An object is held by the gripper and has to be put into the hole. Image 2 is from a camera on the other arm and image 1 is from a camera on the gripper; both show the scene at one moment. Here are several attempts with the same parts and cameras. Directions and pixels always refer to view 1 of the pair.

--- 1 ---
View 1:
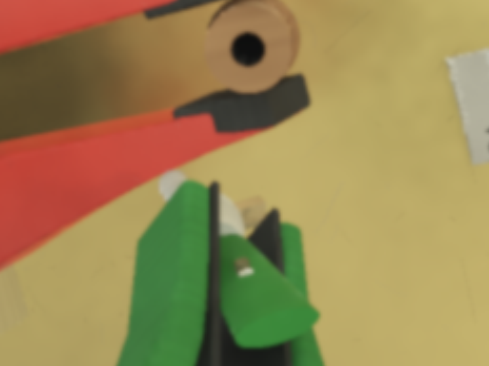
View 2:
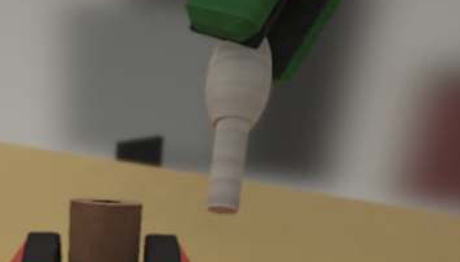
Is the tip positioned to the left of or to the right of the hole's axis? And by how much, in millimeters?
13 mm left
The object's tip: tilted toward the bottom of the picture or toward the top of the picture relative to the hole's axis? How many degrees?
1 degree up
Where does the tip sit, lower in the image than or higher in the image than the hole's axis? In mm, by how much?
24 mm lower
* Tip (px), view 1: [173, 184]

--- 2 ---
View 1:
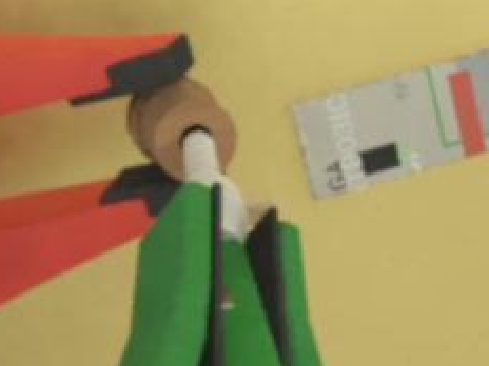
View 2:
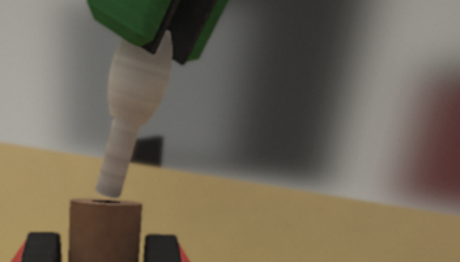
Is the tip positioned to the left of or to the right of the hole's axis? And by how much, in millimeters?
0 mm
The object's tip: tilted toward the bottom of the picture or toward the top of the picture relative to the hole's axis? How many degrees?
15 degrees up
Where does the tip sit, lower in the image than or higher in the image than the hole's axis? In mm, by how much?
0 mm
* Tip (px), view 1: [197, 144]

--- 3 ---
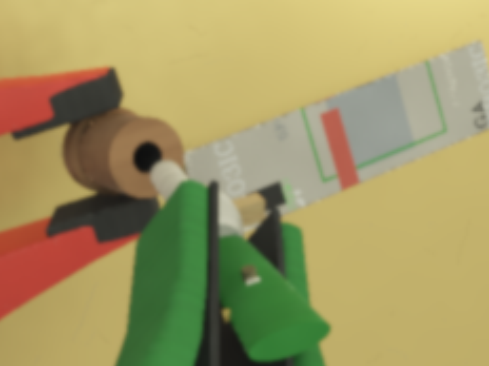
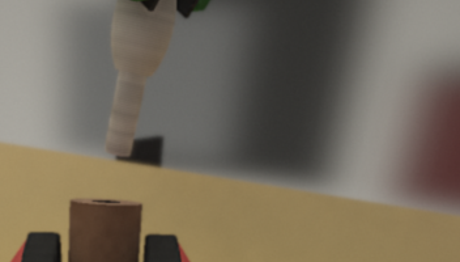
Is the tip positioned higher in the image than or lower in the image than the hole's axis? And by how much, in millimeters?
2 mm lower
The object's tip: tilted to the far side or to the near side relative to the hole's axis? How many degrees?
7 degrees to the far side
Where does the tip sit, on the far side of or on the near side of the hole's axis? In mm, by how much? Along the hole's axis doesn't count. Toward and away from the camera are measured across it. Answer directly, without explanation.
0 mm
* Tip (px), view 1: [165, 174]

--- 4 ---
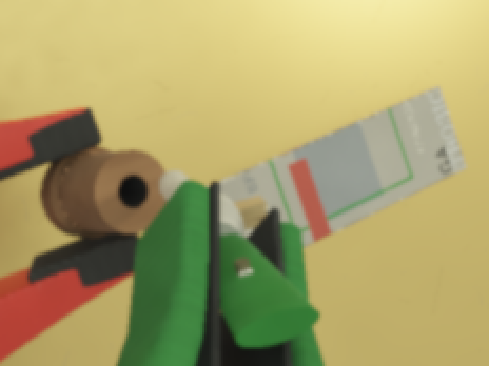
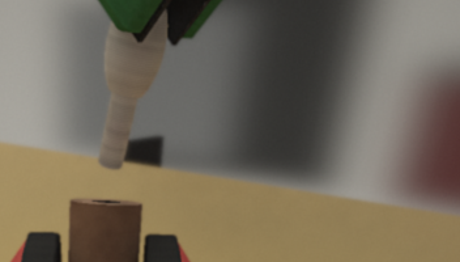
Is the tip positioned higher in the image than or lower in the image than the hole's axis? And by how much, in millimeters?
1 mm higher
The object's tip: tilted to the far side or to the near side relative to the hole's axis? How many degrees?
17 degrees to the far side
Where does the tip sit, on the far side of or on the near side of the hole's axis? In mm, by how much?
4 mm to the far side
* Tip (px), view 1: [173, 184]
